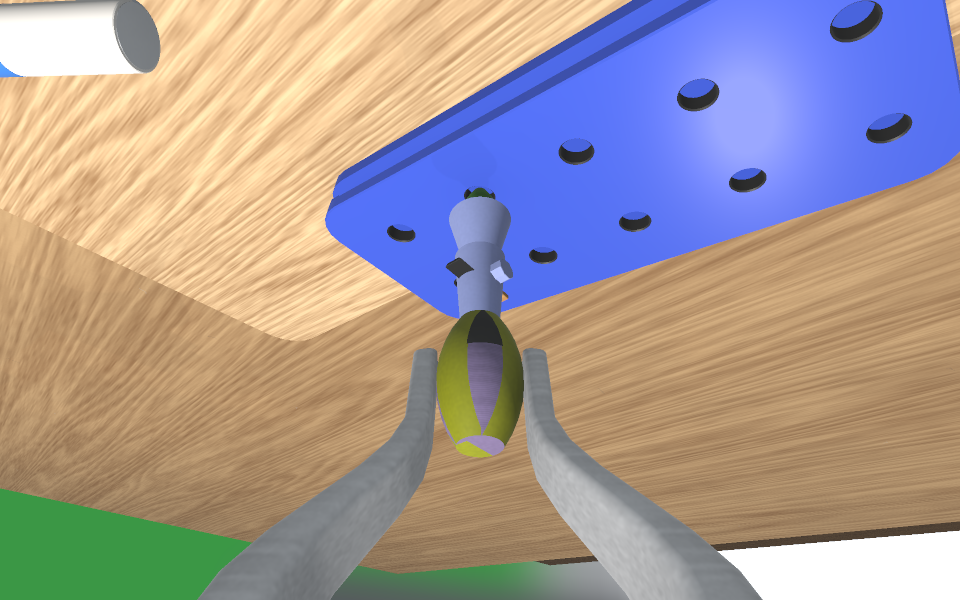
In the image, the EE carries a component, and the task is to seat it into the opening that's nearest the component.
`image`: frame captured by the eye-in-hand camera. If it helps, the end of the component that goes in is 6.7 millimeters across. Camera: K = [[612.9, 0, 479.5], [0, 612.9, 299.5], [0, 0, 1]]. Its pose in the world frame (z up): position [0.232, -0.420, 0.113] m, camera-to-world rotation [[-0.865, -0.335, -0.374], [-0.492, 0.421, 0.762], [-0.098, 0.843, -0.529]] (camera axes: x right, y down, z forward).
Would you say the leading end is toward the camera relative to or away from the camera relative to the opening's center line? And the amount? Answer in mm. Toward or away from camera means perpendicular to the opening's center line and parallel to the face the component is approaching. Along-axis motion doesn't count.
Toward, 1.9 mm

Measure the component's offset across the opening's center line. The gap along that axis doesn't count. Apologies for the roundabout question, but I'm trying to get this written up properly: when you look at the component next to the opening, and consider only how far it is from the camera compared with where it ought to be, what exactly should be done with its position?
Move it farther from the camera

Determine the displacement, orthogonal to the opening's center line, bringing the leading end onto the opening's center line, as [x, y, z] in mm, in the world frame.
[-0.9, 1.7, 0.0]

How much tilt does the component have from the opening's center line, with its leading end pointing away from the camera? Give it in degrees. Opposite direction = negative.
7.9

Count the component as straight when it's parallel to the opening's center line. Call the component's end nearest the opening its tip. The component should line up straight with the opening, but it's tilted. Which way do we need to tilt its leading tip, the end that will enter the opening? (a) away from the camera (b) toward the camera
b

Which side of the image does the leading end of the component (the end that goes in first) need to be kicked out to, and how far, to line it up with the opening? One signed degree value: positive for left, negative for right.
-4.9°

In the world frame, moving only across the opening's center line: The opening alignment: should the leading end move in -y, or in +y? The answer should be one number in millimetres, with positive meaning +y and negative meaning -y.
1.7

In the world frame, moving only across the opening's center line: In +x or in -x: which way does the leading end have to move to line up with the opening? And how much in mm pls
-x, 0.9 mm

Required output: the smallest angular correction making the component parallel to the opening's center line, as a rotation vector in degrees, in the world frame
[-9, 1, 0]
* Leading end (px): x=480, y=192
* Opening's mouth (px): x=479, y=196
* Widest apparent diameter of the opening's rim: 29 px
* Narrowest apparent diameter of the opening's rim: 19 px
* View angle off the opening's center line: 48.6°
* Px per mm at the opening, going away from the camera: 2.8
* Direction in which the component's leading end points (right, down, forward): [0.00, -0.77, 0.64]
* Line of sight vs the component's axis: 40.5°
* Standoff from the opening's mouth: 0.4 mm
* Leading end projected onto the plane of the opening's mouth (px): x=480, y=191
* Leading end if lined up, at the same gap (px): x=479, y=198
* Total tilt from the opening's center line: 9.3°
